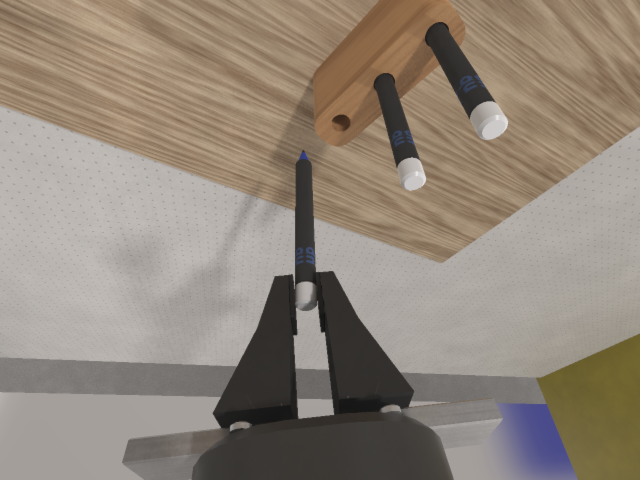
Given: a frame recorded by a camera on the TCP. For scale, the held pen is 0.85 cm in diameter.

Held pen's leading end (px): [303, 150]
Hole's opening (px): [340, 123]
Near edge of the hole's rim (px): [340, 114]
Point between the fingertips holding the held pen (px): [304, 282]
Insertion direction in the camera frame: [-0.03, -0.78, 0.63]
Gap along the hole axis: 1.7 mm
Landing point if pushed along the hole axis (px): [303, 148]
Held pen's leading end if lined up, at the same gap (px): [341, 125]
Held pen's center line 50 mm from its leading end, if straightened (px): [303, 218]
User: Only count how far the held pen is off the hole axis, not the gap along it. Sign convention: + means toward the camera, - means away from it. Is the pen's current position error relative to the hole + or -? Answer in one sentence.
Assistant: The error is -.
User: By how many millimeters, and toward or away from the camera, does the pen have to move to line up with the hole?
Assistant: 14.1 mm toward the camera.
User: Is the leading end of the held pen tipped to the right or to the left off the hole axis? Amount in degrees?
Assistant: Left, 1°
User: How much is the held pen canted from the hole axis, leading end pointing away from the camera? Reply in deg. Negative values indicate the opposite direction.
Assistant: -1
